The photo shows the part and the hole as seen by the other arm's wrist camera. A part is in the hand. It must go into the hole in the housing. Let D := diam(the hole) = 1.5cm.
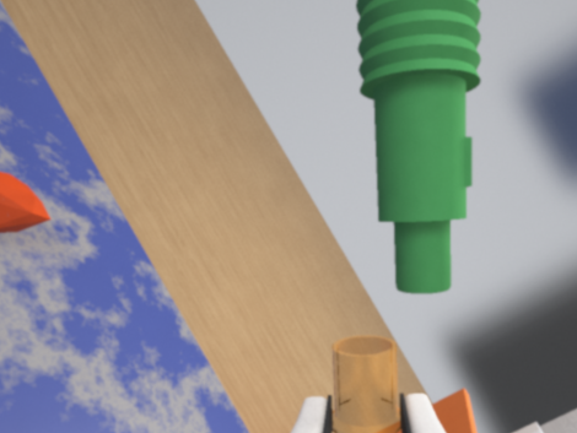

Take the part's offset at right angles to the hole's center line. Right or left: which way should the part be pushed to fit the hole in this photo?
It should be pushed to the left.

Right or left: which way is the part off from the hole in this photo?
It's off to the right.

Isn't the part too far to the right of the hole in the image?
Yes
